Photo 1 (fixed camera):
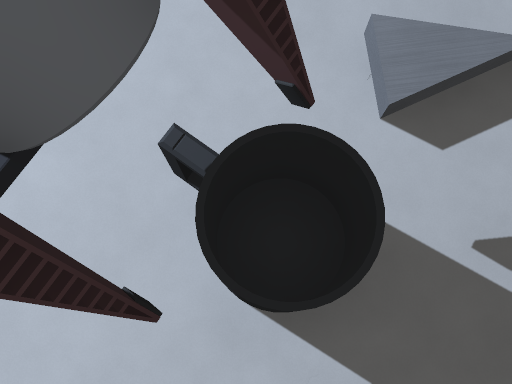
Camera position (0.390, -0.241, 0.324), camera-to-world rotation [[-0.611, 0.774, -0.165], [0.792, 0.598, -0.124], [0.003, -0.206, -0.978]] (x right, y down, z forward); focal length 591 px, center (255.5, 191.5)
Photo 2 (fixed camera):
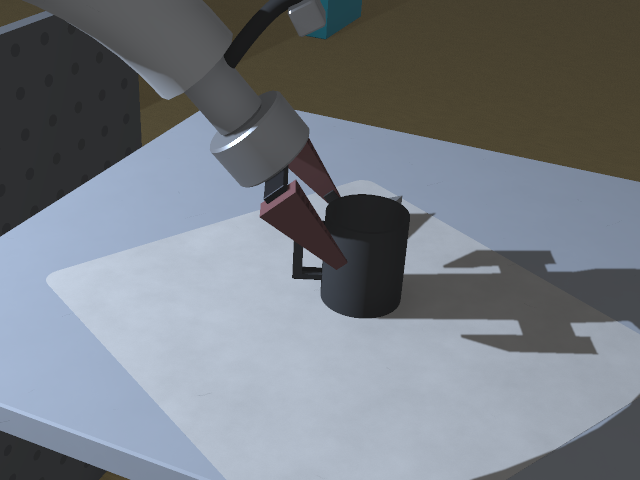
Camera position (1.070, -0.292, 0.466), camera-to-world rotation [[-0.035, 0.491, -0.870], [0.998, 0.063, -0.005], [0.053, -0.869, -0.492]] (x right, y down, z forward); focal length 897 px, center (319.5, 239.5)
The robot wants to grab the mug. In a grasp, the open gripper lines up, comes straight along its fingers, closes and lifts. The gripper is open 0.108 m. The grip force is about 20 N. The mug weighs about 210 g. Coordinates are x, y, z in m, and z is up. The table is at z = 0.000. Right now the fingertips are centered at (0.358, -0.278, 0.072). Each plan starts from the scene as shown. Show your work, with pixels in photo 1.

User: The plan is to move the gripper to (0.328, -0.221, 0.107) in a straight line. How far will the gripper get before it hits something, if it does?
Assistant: Path of the gripper's tip: (230, 203) to (398, 216)
Height above the table: 0.072 m to 0.107 m
Nothing is in the way.
Answer: All the way

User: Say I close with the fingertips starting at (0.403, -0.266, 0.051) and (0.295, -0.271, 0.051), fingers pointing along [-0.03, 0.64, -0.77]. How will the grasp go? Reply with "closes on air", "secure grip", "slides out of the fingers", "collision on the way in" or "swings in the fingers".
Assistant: Open fingertips: (193, 305) and (324, 119)
Their height above the table: 0.051 m
Way in: clear.
The fingers overlap it by 0.044 m from their tips.
Width at the pads: 0.072 m
Once gripped, the pads press on it about 20° from head-on.
Weight: about 210 g
Center of mass: (273, 224)
The pads can hold that.
Answer: secure grip
